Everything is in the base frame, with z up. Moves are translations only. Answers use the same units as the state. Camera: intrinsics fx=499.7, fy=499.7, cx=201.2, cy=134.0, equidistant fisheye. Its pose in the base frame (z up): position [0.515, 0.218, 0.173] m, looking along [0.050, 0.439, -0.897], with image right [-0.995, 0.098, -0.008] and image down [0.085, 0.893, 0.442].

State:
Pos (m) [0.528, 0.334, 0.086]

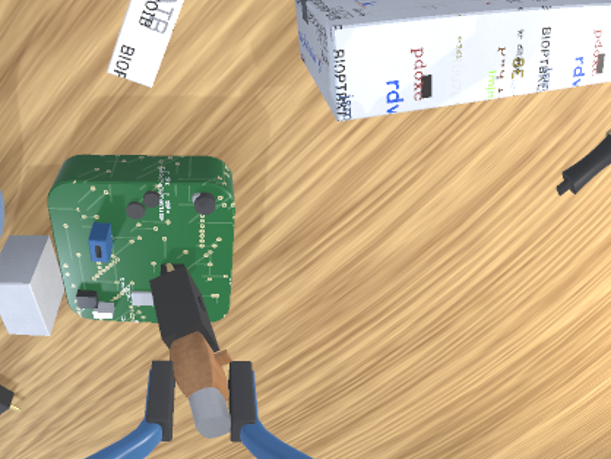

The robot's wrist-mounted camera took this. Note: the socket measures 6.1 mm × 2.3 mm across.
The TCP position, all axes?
[0.528, 0.334, 0.086]
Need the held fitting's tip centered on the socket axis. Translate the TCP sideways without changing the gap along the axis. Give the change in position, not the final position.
[0.027, -0.003, 0.000]
